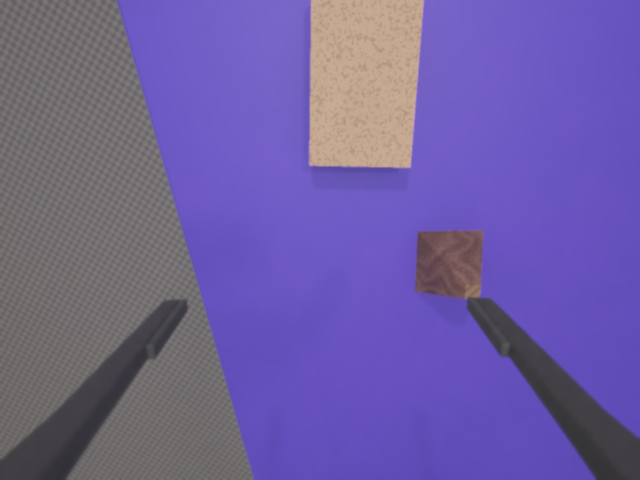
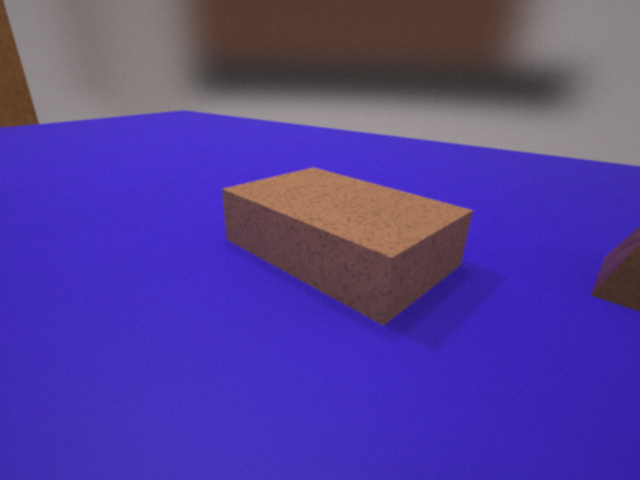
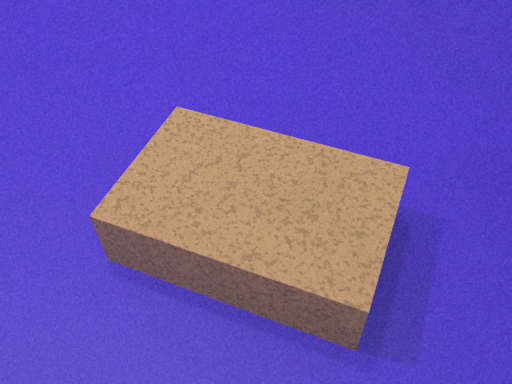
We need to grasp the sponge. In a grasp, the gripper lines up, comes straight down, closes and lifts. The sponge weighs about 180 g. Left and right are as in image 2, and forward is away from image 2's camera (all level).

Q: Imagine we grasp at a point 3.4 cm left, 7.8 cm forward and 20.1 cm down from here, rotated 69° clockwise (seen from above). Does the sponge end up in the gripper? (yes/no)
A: no
